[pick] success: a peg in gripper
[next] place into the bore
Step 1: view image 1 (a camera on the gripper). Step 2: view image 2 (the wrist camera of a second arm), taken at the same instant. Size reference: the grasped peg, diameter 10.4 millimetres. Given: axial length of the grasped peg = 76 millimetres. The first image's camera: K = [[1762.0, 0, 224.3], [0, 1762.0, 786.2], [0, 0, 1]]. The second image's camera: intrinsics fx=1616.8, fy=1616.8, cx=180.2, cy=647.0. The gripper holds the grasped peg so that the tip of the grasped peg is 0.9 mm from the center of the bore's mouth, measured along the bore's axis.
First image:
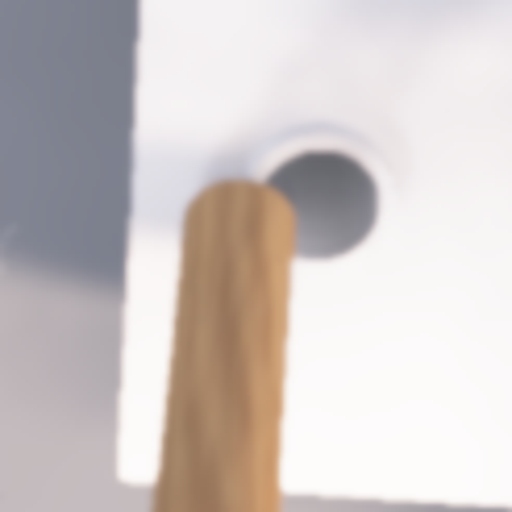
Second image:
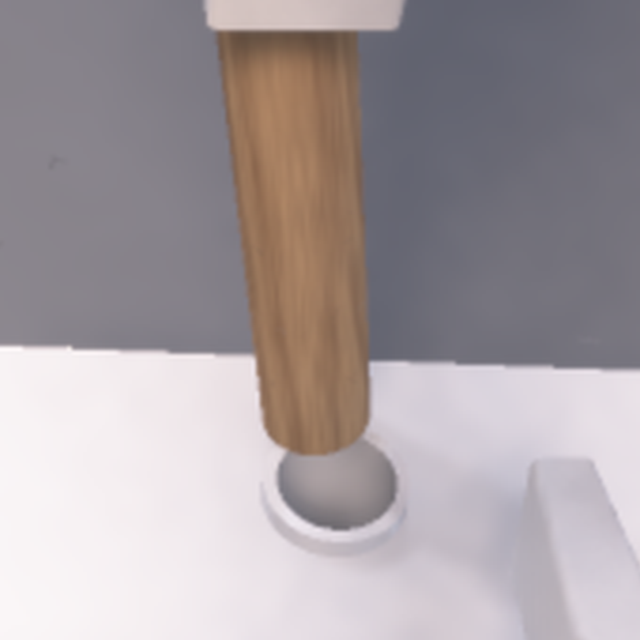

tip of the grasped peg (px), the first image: [239, 226]
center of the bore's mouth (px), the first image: [319, 207]
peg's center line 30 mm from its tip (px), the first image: [219, 467]
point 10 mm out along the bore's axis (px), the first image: [323, 268]
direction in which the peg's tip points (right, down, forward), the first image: [0.06, -0.83, 0.56]
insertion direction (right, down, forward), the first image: [0.00, -0.75, 0.67]
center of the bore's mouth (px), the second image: [336, 480]
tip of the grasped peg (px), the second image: [316, 413]
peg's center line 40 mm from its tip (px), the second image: [288, 56]
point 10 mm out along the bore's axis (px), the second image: [348, 412]
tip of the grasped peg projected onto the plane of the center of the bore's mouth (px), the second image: [315, 419]
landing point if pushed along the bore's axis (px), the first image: [239, 221]

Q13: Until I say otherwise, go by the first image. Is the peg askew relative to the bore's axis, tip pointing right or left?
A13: right

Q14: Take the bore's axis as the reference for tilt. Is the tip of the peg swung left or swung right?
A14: It's swung right.

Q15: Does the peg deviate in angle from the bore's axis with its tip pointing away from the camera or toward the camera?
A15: toward

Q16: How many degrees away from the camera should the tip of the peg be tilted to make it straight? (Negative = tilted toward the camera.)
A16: 8°

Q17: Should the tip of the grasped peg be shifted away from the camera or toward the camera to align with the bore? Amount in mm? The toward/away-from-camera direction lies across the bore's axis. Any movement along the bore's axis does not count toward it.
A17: toward, 0.9 mm

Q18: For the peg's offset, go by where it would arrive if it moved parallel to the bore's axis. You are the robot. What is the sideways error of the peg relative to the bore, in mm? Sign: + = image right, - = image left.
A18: -7.3 mm

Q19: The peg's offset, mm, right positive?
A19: -7.3 mm
